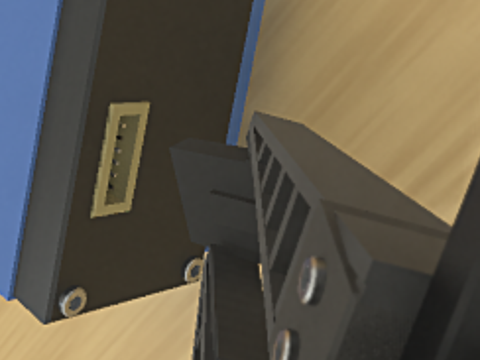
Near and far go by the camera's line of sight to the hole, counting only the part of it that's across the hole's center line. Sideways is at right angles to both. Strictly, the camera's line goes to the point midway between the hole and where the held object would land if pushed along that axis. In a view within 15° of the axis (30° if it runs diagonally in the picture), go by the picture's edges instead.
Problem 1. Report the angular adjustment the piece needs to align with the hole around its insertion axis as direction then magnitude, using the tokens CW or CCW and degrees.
CW 18
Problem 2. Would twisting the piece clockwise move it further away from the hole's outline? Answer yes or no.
No
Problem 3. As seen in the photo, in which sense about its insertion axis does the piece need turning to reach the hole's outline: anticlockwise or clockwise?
clockwise
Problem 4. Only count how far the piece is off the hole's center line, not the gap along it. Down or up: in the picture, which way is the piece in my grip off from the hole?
up
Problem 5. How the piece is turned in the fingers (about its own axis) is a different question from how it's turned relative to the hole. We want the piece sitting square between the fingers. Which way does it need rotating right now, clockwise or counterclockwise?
It needs rotating clockwise, by 20°.
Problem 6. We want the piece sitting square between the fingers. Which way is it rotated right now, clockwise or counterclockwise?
Right now it's rotated counterclockwise, by 20°.
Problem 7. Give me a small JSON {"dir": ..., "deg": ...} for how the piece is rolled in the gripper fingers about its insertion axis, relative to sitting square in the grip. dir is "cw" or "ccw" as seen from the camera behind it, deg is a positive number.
{"dir": "ccw", "deg": 20}
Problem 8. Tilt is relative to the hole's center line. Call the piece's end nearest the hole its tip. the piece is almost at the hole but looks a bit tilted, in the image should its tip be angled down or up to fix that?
its tip should be angled up.
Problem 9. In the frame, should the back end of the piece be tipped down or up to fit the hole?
down
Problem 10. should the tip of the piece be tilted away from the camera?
no
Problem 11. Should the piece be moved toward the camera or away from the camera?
away from the camera
